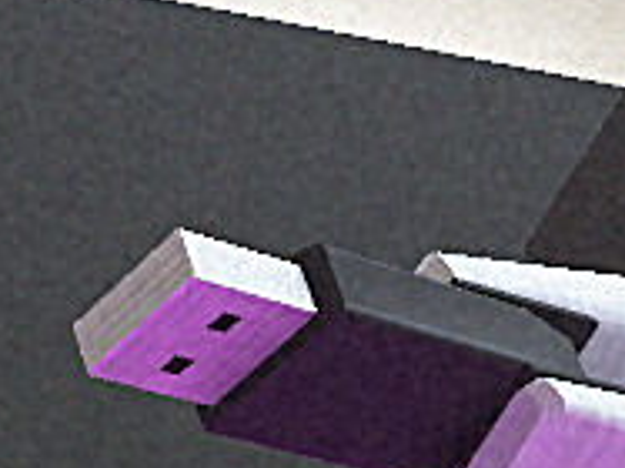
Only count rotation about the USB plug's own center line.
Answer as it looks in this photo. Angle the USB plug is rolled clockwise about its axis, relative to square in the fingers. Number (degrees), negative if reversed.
18

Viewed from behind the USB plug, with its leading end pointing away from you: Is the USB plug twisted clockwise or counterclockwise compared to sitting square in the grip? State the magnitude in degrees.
Counterclockwise, 18 deg

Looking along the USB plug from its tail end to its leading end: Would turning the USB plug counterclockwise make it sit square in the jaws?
No
